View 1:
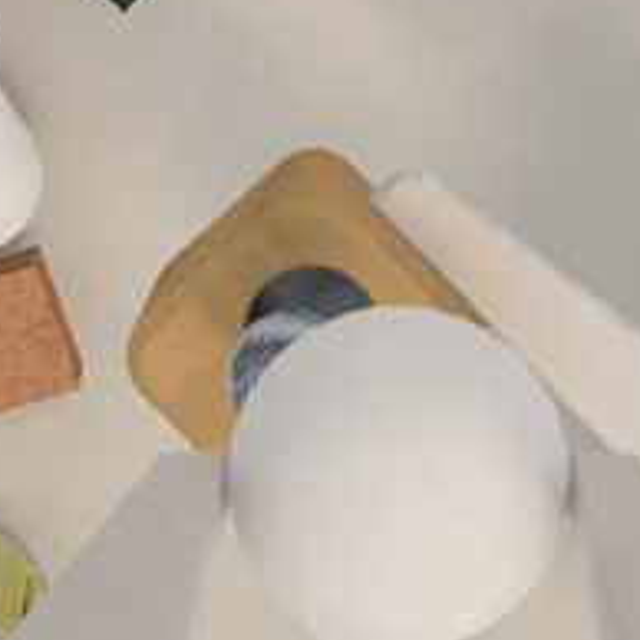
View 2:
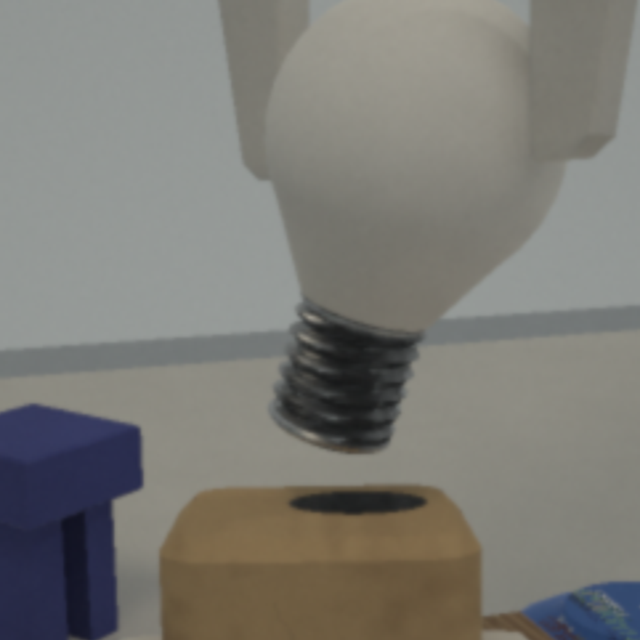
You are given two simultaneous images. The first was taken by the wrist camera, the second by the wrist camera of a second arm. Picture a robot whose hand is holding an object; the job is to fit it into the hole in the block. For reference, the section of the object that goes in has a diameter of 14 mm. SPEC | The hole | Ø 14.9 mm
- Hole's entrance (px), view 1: (312, 331)
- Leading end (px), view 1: (286, 371)
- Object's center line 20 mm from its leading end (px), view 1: (352, 433)
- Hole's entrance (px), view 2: (357, 502)
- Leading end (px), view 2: (328, 427)
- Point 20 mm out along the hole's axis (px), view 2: (355, 314)
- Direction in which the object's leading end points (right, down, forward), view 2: [-0.26, 0.90, 0.36]
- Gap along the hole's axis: 8.0 mm
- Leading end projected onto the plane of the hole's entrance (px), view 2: (329, 502)
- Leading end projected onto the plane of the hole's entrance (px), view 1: (290, 347)
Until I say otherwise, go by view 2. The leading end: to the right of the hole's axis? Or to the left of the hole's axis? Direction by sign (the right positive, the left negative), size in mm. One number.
-3.0
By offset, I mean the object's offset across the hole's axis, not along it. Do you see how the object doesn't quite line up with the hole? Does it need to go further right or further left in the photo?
It needs to go further right.
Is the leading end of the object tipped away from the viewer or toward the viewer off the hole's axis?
Away
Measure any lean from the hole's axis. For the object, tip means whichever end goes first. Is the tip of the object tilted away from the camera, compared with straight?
Yes
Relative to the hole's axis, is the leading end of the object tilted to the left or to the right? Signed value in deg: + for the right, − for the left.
-17
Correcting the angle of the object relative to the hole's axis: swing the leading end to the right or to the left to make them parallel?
Right
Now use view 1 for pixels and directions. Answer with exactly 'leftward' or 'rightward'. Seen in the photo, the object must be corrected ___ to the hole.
rightward
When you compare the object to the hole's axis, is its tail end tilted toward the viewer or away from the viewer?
Toward
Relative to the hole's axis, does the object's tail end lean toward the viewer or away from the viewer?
Toward
